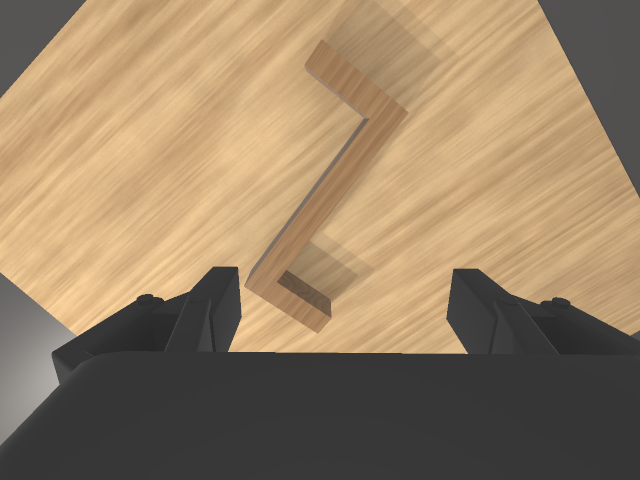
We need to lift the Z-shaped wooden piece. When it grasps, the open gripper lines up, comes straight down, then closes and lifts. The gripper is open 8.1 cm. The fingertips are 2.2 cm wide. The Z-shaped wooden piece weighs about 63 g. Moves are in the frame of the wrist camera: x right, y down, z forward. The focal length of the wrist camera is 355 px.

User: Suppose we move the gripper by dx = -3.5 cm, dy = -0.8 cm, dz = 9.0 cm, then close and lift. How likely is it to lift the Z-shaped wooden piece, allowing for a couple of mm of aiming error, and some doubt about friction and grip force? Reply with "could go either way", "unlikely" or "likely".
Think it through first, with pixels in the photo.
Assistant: Open fingertips: (216, 259) and (343, 260)
Their height above the table: 3.4 cm
Way in: clear.
Between the pads: nothing. They close 0.7 cm short of it.
Answer: unlikely
